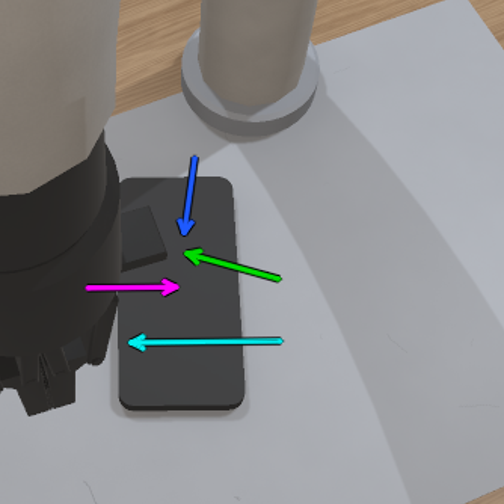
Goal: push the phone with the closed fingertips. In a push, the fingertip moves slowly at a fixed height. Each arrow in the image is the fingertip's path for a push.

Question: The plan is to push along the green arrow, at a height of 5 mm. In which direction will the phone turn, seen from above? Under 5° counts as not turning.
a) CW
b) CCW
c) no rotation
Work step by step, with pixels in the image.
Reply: The push goes from [278, 279] to [187, 253].
In the image, it goes mostly left.
The center of mass is at [178, 288].
The push's line passes above the center of mass.
Pushing left, above the center of mass, turns it counterclockwise.
Answer: b
